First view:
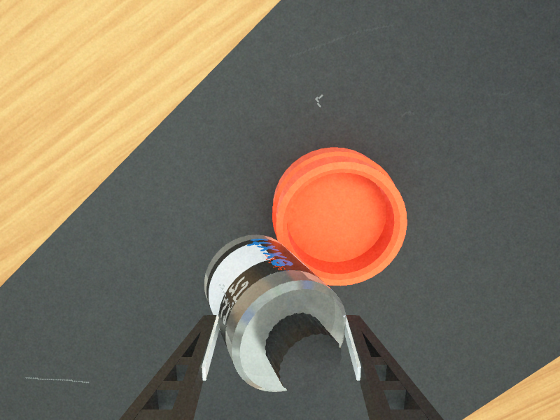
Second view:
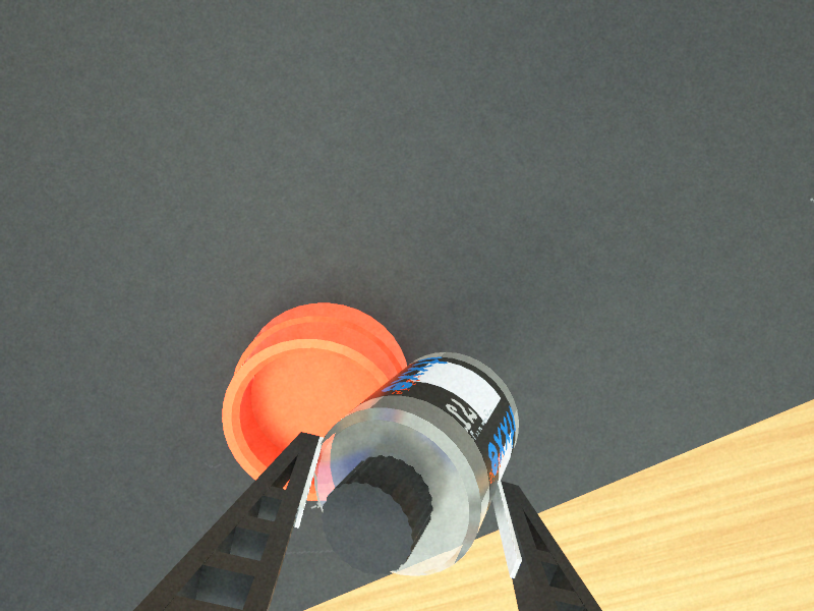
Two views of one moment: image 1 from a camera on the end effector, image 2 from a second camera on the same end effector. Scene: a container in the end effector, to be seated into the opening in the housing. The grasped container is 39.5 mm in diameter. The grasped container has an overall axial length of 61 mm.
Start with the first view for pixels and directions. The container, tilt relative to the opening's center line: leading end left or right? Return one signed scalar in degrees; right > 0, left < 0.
-21.3
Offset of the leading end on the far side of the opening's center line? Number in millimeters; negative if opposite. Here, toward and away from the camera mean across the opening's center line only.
15.6
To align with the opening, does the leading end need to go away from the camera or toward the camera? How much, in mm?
toward, 15.6 mm
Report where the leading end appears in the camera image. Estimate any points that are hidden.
(249, 277)
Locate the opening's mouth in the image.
(341, 226)
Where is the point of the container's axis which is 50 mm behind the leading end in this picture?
(296, 343)
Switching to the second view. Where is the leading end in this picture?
(453, 414)
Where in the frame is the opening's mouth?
(312, 423)
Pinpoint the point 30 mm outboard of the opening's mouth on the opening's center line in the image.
(293, 479)
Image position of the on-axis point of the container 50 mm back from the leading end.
(387, 500)
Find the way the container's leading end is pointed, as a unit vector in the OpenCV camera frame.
[0.35, -0.19, 0.92]
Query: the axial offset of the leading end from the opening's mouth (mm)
9.4 mm
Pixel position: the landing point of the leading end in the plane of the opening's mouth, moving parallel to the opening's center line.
(450, 400)
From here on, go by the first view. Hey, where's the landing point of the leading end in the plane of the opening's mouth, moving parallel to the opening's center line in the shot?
(251, 267)
